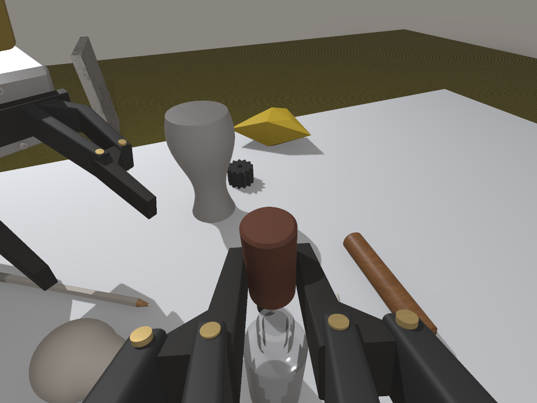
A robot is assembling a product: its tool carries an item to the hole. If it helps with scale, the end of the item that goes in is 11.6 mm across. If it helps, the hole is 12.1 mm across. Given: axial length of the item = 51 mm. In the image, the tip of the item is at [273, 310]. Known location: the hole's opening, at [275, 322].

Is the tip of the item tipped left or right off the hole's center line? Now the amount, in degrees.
2° right
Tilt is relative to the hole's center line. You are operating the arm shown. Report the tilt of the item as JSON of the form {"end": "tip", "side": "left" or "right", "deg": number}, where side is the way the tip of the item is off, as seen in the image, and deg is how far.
{"end": "tip", "side": "right", "deg": 2}
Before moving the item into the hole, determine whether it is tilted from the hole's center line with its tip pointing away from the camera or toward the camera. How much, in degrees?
0°
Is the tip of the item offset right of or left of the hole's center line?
Left
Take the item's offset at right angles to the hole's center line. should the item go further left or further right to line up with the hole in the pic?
further right
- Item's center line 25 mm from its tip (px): [271, 275]
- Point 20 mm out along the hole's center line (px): [275, 298]
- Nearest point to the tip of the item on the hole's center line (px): [275, 309]
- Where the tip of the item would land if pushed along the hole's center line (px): [273, 323]
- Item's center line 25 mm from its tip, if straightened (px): [273, 274]
